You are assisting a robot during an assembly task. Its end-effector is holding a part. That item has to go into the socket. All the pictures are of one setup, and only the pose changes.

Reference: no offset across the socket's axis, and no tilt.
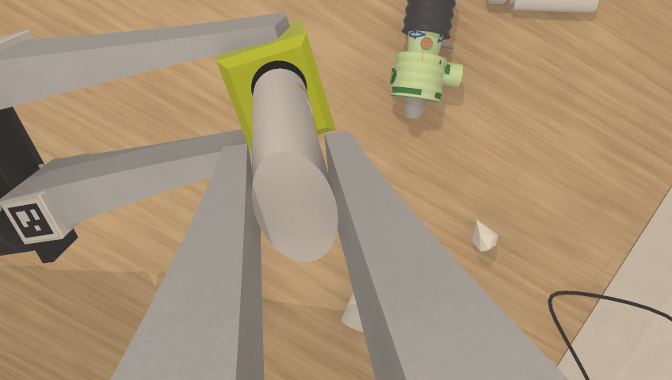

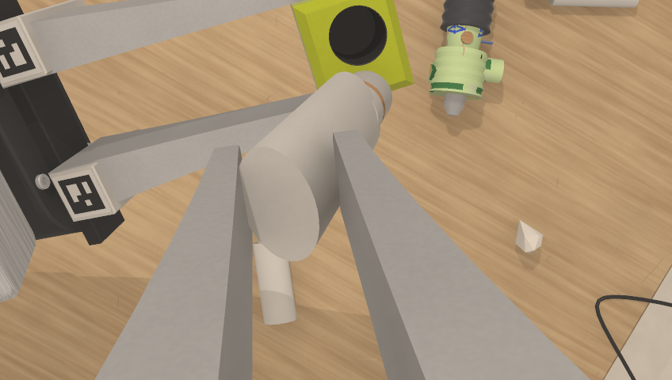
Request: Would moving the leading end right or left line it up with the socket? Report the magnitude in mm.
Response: 2 mm left
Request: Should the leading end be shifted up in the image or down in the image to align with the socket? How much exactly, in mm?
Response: 15 mm up

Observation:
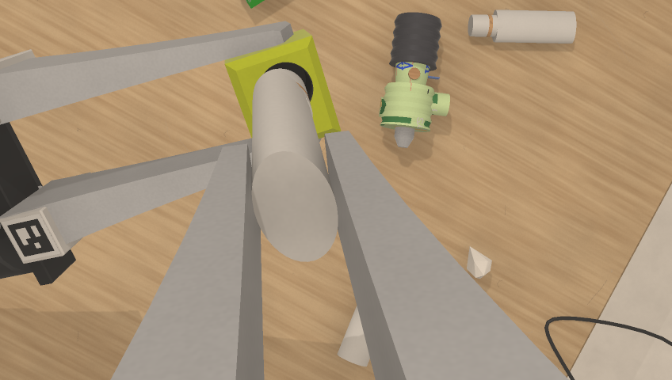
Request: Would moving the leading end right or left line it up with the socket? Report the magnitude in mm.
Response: 2 mm right
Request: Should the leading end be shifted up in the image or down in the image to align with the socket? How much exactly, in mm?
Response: 0 mm

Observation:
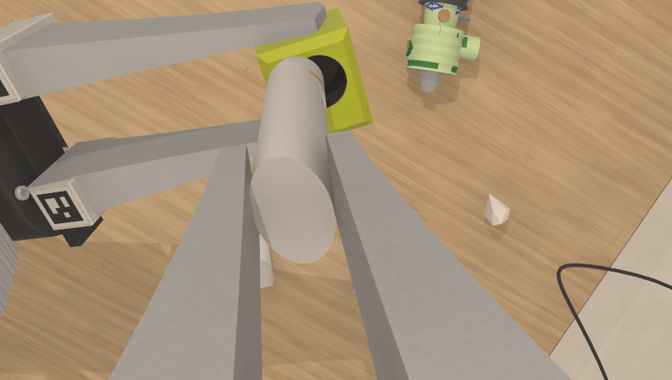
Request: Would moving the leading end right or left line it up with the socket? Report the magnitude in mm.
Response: 5 mm right
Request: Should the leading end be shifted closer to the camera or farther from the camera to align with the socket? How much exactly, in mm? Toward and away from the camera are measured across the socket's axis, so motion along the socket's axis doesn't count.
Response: 3 mm farther

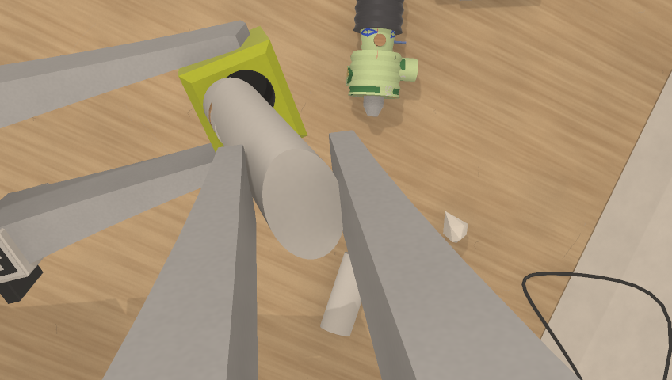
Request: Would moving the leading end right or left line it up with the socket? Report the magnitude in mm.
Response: 4 mm right

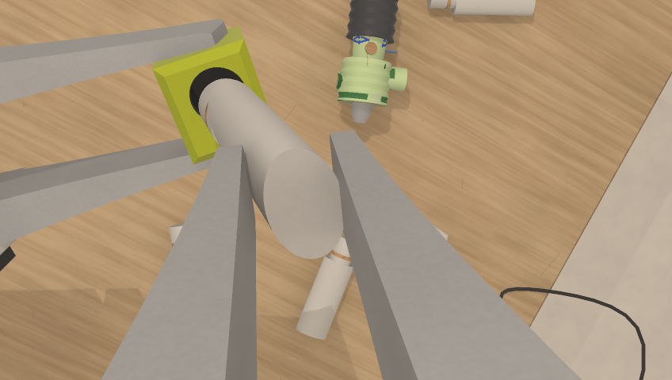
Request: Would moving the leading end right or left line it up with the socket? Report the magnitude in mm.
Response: 1 mm left
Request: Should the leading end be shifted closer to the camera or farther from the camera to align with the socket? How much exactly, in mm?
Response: 1 mm closer
